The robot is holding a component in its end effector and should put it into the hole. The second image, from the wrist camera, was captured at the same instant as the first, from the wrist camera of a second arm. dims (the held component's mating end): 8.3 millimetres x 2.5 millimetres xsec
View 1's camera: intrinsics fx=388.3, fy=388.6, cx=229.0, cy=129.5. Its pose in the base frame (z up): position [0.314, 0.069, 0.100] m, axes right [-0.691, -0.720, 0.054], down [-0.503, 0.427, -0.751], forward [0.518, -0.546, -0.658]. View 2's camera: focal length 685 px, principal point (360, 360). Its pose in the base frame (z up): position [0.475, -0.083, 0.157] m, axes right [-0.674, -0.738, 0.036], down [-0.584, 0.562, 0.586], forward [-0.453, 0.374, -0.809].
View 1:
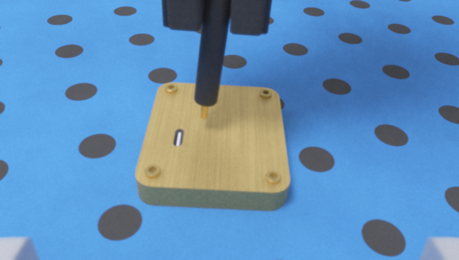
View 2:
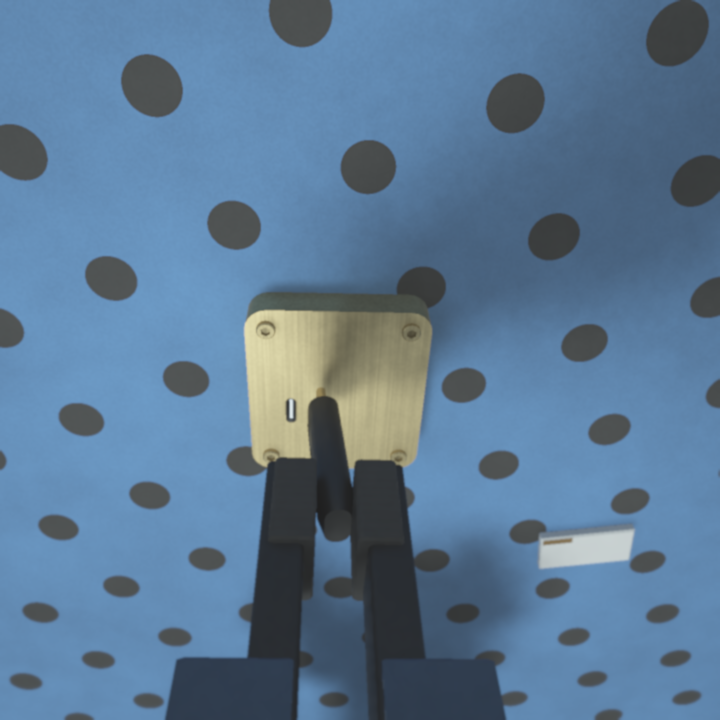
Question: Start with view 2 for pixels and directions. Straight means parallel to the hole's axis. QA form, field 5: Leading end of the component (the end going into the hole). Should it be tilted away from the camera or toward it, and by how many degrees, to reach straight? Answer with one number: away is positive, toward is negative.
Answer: -3°

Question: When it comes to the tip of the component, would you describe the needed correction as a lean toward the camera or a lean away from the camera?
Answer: Toward

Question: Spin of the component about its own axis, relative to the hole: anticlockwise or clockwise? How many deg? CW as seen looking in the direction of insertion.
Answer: 2° clockwise

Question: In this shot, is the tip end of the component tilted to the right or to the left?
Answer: It's tilted to the left.

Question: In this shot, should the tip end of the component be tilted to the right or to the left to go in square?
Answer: It should be tilted to the right.

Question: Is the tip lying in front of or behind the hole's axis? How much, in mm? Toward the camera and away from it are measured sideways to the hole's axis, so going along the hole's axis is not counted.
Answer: 8.5 mm in front

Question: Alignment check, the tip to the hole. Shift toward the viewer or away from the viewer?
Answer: away

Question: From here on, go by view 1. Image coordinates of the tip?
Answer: (204, 112)

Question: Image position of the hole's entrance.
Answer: (178, 137)

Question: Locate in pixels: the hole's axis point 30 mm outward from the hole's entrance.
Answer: (175, 61)

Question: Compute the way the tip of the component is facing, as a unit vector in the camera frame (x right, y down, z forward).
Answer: [-0.15, 0.78, 0.61]

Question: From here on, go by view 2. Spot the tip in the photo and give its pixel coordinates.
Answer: (320, 399)

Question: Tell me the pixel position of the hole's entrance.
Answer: (291, 410)

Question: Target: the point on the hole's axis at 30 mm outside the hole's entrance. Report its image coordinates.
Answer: (285, 490)

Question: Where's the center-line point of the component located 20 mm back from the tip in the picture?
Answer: (327, 448)

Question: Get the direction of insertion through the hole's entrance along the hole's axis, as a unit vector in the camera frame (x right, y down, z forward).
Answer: [-0.04, -0.59, 0.81]

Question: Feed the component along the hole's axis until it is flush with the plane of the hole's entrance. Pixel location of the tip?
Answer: (320, 388)

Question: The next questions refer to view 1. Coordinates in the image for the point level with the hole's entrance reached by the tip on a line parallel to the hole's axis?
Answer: (203, 123)

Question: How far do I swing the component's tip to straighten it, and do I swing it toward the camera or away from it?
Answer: 2°, away from the camera

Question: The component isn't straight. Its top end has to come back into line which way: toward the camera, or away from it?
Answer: toward
